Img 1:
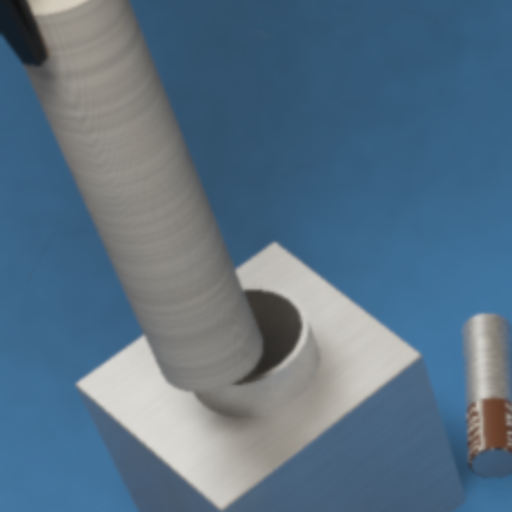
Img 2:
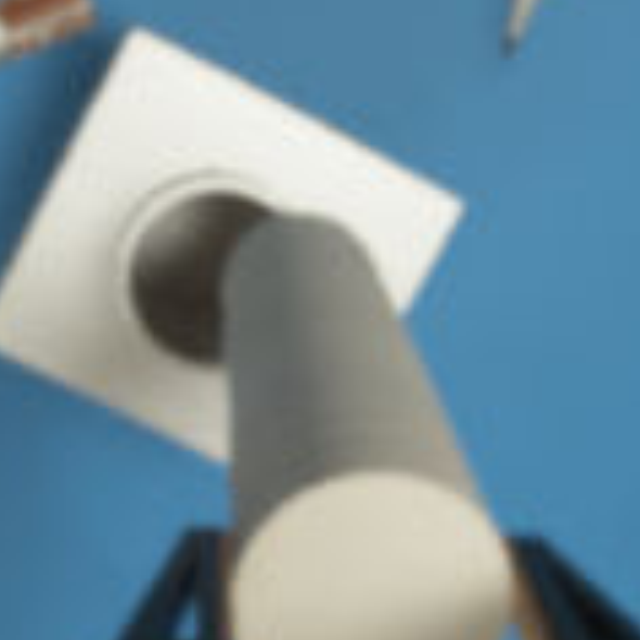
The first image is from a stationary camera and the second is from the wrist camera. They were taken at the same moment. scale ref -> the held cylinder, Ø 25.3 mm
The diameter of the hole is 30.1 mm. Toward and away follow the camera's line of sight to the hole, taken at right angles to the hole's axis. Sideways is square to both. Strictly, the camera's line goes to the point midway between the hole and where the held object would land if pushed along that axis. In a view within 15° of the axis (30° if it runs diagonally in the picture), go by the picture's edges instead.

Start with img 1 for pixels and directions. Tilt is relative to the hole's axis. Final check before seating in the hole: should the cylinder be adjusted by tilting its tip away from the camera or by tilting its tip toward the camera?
It should be adjusted by tilting its tip 5° away from the camera.
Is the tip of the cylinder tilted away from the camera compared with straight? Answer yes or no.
no
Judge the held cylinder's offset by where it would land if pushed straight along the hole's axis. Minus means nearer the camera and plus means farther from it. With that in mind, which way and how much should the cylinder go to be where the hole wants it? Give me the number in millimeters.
+9.7 mm
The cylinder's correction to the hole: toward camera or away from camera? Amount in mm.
Away from camera, 9.7 mm.
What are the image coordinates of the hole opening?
(242, 334)
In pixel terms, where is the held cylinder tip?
(211, 354)
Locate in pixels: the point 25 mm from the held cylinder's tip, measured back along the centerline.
(181, 283)
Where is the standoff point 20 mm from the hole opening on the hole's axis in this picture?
(222, 283)
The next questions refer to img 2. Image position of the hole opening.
(217, 278)
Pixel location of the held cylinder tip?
(302, 288)
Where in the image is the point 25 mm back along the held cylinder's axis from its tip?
(311, 329)
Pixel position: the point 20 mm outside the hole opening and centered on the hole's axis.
(226, 302)
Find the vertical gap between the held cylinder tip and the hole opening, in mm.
7.6 mm
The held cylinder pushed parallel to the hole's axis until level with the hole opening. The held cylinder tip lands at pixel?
(296, 279)
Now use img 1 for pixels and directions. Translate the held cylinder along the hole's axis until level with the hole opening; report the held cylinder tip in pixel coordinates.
(219, 373)
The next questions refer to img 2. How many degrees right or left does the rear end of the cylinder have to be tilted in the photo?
3° right.
